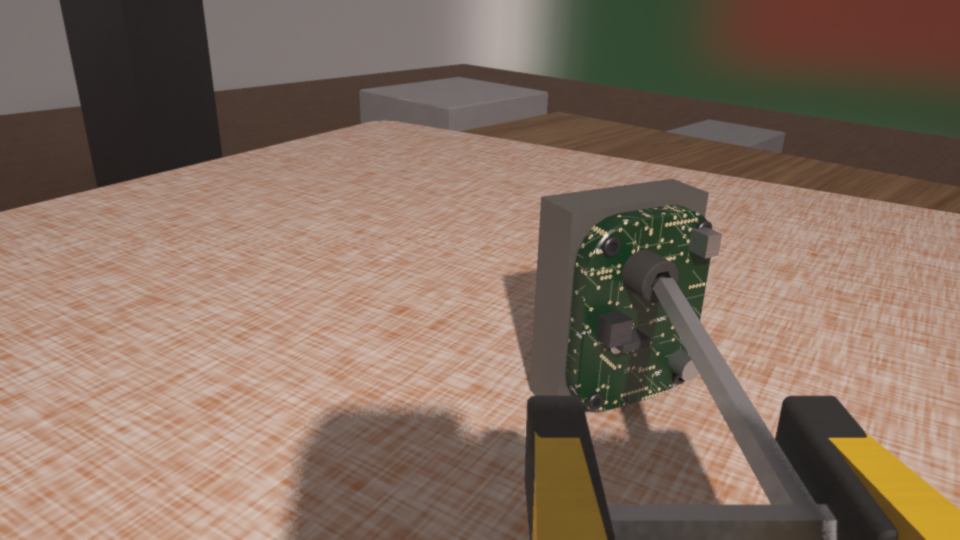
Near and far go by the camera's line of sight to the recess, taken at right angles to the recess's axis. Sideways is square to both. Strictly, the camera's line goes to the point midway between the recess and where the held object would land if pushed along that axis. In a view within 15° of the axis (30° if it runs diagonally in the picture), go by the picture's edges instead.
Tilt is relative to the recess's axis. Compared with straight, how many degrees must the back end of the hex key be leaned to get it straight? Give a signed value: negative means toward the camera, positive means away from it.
+24°

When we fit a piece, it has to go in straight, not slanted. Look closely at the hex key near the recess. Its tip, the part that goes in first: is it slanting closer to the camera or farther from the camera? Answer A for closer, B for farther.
B

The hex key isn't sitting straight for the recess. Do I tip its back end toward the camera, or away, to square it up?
Away

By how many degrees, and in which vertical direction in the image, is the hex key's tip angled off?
13° up
